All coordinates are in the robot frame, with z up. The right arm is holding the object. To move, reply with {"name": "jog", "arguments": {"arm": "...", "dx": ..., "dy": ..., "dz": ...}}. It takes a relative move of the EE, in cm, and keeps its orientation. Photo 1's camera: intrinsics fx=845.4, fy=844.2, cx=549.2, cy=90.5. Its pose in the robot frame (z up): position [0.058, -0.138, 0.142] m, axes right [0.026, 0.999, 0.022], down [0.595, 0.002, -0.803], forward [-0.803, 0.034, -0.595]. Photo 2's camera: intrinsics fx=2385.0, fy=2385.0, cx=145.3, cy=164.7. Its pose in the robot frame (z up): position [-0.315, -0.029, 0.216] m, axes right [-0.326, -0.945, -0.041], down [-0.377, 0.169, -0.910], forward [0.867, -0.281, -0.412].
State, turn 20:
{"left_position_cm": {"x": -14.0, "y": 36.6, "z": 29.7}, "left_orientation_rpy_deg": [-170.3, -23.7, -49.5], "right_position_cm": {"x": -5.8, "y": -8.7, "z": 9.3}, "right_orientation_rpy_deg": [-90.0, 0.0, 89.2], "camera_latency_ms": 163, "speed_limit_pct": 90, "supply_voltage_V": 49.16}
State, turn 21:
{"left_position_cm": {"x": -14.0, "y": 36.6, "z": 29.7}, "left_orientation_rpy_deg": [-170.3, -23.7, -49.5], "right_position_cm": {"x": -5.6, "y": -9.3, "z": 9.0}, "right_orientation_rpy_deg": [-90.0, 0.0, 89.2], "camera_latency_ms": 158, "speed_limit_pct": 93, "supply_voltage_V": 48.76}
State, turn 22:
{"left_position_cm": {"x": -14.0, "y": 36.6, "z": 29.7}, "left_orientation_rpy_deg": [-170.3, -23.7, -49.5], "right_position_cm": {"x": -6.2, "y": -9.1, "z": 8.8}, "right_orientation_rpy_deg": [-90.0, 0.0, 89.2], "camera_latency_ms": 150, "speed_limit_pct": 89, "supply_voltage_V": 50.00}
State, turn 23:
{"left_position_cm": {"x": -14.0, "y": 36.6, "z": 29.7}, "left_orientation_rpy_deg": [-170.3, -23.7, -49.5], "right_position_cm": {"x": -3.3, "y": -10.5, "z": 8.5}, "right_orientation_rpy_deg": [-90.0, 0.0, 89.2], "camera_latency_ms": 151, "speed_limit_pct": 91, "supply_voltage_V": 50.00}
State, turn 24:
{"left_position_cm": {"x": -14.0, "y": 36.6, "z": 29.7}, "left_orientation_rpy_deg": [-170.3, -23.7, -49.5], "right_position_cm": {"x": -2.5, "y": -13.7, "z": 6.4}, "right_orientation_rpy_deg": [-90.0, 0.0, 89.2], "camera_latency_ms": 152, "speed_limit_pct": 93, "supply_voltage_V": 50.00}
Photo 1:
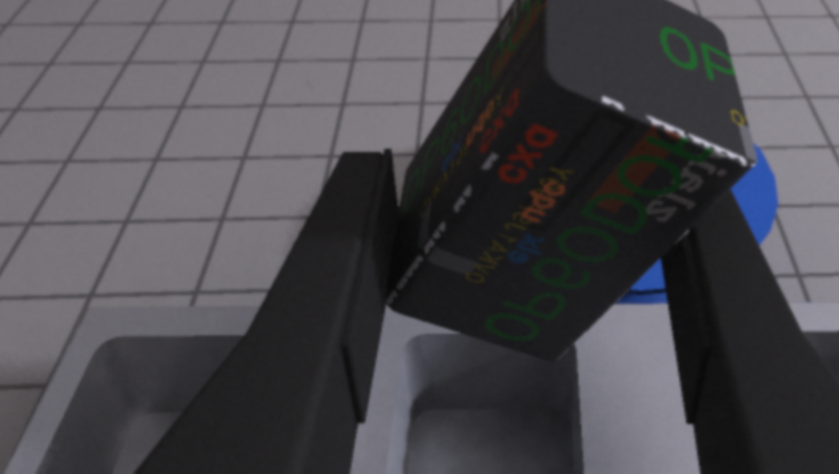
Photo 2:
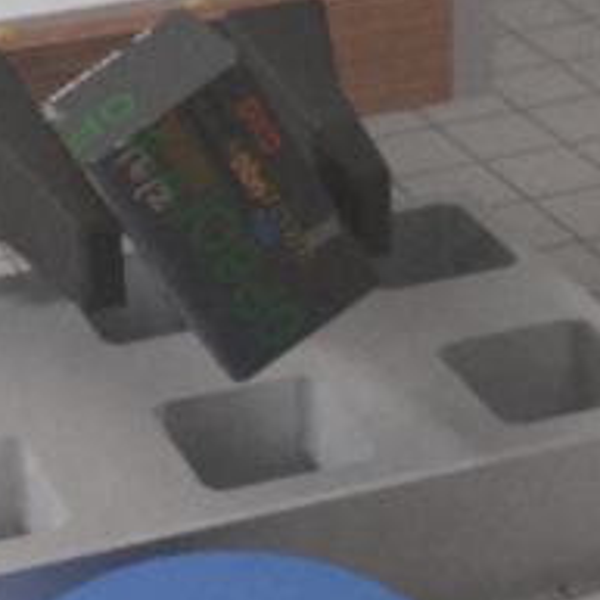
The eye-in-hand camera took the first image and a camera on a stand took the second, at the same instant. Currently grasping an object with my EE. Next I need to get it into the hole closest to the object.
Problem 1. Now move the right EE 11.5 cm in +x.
{"name": "jog", "arguments": {"arm": "right", "dx": 11.5, "dy": 0.0, "dz": 0.0}}
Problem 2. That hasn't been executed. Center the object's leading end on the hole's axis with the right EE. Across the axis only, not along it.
{"name": "jog", "arguments": {"arm": "right", "dx": 0.7, "dy": 0.1, "dz": 0.0}}
